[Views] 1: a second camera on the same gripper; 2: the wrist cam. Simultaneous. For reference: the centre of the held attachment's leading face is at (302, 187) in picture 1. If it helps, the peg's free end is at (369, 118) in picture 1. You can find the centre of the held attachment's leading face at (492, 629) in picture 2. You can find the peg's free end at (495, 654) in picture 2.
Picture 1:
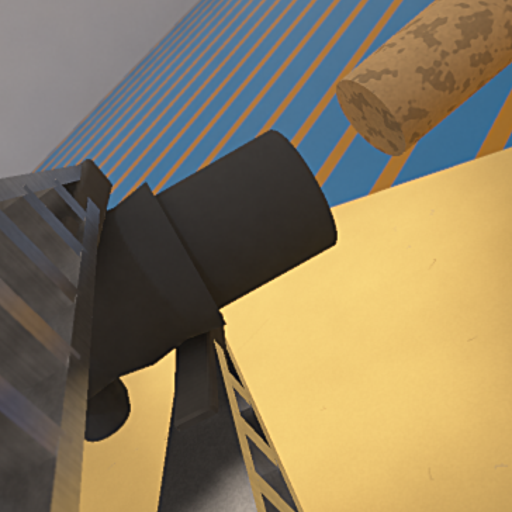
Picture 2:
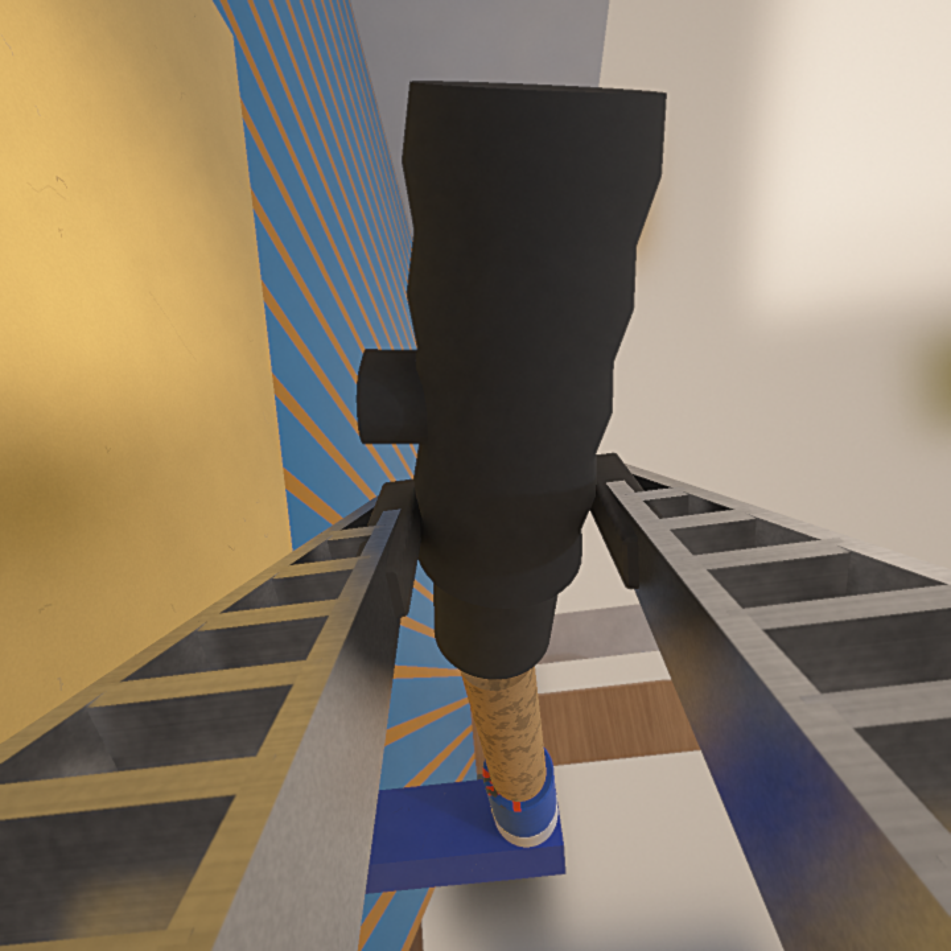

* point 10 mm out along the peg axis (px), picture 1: (326, 155)
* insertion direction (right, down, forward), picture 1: [0.76, -0.65, -0.04]
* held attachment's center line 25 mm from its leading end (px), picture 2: (499, 534)
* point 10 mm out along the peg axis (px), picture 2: (490, 629)
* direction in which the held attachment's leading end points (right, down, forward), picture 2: [-0.04, 0.81, 0.59]
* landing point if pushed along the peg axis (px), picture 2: (500, 675)
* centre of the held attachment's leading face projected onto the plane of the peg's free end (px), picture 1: (384, 118)
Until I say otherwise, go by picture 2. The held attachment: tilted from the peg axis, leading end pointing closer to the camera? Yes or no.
yes
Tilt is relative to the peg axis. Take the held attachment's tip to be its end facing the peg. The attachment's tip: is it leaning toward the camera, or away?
toward
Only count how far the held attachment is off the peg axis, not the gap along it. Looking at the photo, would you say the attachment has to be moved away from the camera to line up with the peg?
Yes
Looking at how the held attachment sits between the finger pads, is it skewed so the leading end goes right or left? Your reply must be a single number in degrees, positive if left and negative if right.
9.5
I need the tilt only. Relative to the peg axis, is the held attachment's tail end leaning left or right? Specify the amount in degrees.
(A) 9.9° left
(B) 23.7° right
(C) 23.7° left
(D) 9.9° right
D
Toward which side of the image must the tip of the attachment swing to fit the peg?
Right
